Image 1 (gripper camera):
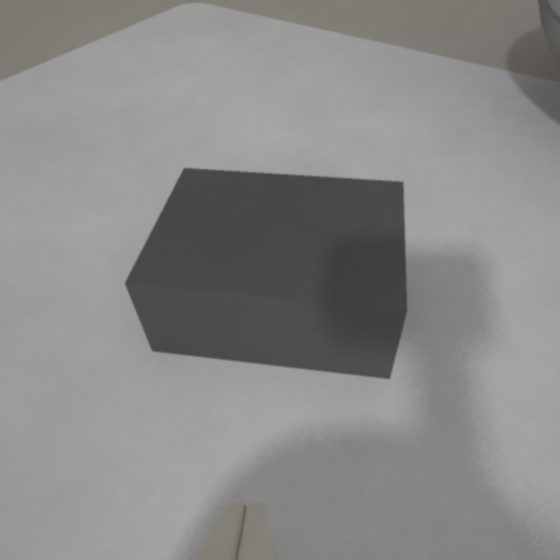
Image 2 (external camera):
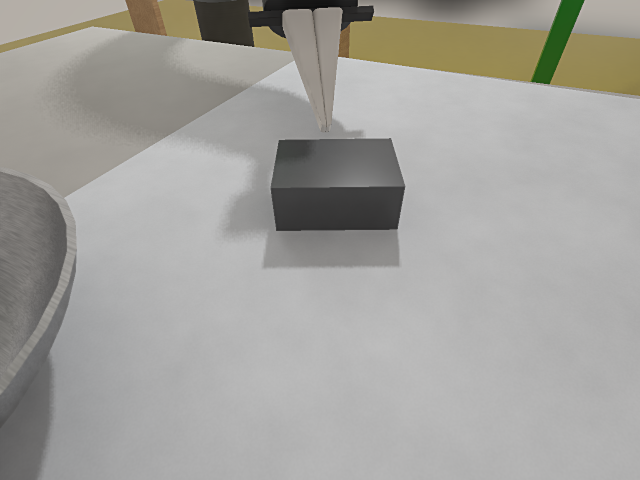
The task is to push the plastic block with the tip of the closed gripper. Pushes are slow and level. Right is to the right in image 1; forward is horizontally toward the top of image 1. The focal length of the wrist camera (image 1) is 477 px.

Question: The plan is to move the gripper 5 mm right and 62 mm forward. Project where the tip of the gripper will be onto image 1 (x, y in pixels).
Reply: [277, 286]

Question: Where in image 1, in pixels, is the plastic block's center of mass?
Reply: [279, 265]

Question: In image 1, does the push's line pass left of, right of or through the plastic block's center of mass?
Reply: Through it

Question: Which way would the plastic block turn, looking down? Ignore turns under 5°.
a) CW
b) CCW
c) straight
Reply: c
